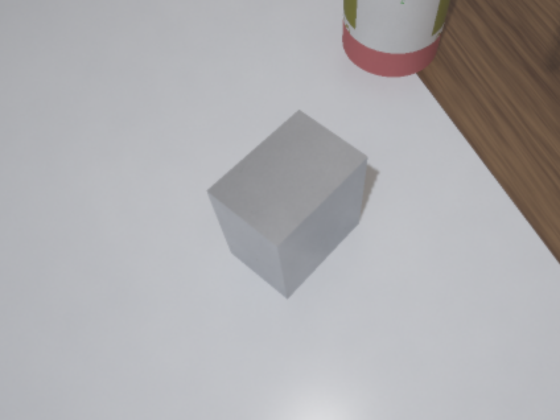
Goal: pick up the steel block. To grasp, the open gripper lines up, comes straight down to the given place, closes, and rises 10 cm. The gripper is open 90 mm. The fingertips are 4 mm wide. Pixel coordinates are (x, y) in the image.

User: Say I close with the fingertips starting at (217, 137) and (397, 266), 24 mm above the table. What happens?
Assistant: It's held firmly, and lifts cleanly.
